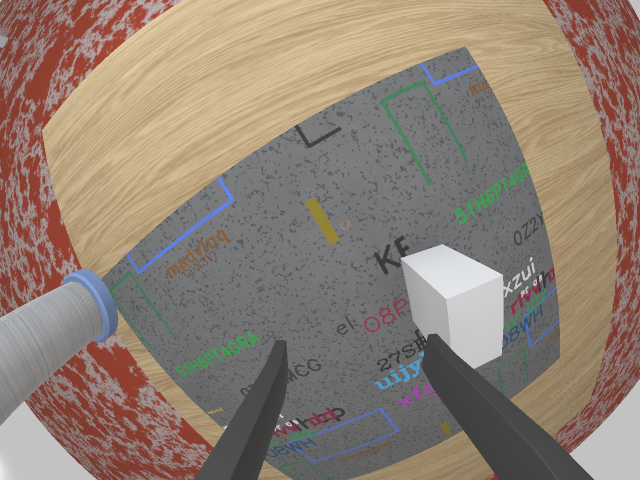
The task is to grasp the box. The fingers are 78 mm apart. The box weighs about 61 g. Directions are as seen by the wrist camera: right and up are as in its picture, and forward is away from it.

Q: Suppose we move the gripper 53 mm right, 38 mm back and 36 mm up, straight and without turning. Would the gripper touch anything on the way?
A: No.

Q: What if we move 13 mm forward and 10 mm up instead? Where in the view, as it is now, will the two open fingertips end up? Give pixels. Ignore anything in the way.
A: (289, 333) and (418, 328)

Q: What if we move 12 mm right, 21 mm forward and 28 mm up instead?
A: (310, 301) and (433, 296)
